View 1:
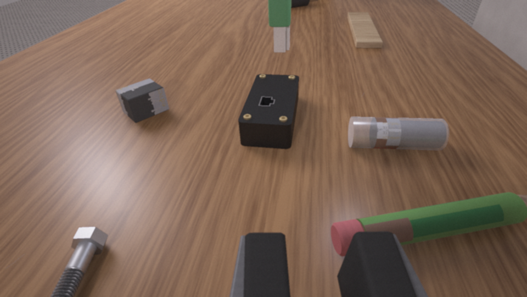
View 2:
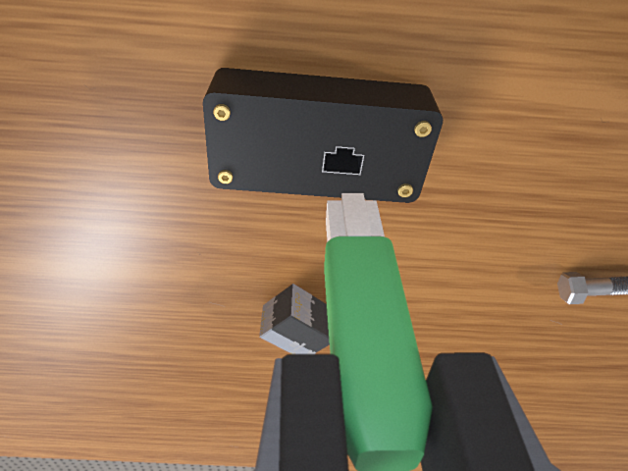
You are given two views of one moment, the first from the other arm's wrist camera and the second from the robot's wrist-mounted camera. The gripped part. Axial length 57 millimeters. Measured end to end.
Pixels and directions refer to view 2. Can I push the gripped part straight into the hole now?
No. Swing the gripped part's back end 2° left, pivoting on its tip. Roll it 3° clockwise, as seen from its back end. Shift the gripped part 1 mm left and 10 mm away from the camera. Then push it straight in.
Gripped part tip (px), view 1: (280, 48)
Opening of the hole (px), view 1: (265, 101)
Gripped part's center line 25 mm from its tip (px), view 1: (279, 4)
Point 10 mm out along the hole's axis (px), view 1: (265, 87)
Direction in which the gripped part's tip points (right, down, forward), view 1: [0.04, 0.76, 0.65]
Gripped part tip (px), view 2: (350, 210)
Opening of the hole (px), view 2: (342, 163)
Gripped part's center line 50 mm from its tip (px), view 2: (381, 414)
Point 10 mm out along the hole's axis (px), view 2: (344, 181)
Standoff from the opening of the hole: 36 mm
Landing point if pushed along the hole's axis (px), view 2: (343, 135)
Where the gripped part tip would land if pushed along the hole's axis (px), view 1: (280, 101)
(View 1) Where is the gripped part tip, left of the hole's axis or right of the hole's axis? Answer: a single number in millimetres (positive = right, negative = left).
10
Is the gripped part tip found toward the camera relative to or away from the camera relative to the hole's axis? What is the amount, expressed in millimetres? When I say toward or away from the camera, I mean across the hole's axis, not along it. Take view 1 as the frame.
0 mm
